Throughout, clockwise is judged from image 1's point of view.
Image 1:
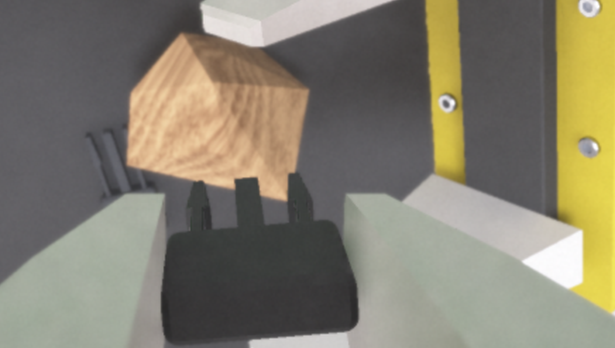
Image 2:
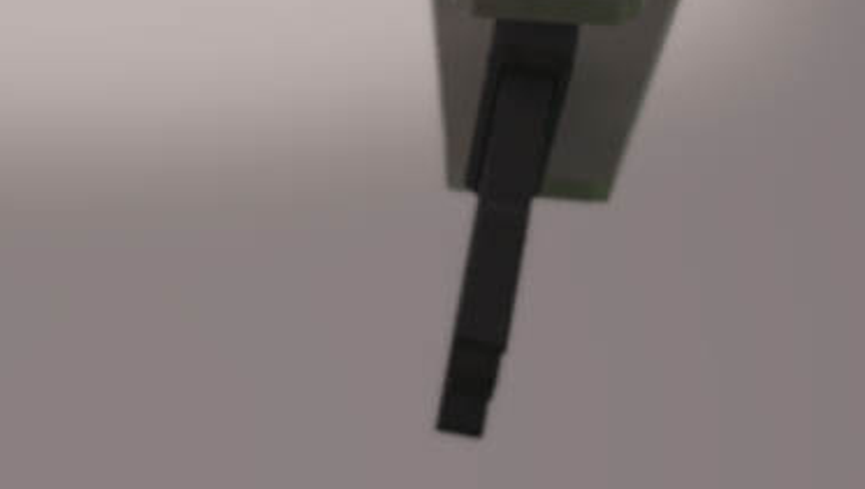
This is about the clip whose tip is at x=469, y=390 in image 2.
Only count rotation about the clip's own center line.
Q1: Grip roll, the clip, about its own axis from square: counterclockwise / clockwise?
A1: Counterclockwise
